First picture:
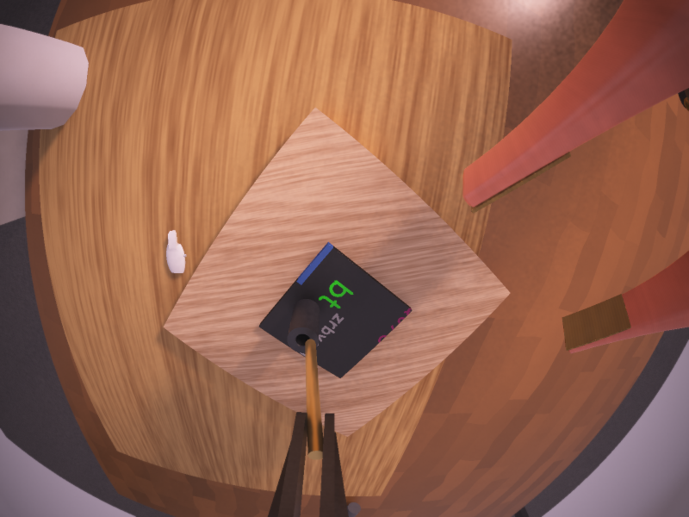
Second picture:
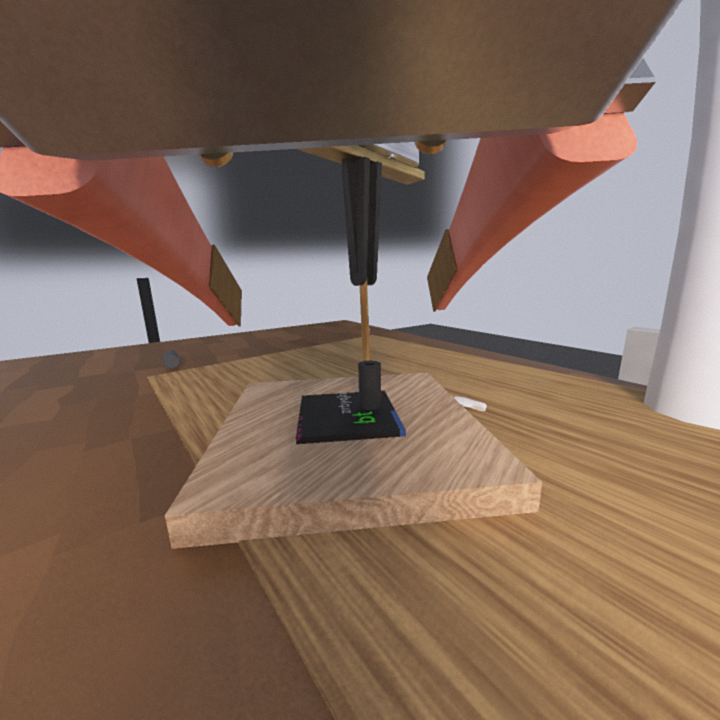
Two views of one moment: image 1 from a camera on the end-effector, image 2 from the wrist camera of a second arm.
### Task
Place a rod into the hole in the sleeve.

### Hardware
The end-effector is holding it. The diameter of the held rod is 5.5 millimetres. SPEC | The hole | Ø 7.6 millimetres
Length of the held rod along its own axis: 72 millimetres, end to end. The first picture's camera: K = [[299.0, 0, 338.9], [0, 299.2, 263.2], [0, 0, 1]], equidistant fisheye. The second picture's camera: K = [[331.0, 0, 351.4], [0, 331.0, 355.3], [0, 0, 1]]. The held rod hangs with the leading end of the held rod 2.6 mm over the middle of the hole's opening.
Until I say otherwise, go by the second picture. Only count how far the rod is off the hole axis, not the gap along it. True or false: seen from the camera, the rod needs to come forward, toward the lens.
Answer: False
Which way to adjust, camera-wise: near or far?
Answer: Far.
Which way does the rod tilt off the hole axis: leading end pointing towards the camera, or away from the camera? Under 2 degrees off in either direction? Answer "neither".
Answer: Away
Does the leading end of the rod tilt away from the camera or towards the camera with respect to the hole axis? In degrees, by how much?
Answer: 4.1 degrees away
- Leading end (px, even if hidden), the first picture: [310, 341]
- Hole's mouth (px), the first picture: [302, 340]
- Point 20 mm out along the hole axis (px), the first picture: [300, 364]
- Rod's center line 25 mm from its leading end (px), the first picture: [311, 371]
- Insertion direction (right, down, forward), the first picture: [-0.04, -0.34, 0.94]
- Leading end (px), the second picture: [366, 361]
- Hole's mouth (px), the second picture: [369, 363]
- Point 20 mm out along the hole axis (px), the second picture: [369, 337]
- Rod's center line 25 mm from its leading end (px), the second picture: [365, 328]
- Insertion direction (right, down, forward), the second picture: [0.03, 0.97, 0.25]
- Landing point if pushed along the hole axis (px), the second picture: [366, 365]
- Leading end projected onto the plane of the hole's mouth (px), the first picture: [310, 338]
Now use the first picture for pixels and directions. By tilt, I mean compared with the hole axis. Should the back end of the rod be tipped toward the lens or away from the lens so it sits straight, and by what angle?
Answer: Away from the lens, 2.3°
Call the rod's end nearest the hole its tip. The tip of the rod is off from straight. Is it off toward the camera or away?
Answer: away
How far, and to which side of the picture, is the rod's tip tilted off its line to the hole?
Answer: 3.6° to the left
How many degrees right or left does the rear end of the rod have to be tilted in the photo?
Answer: 3.6° left.
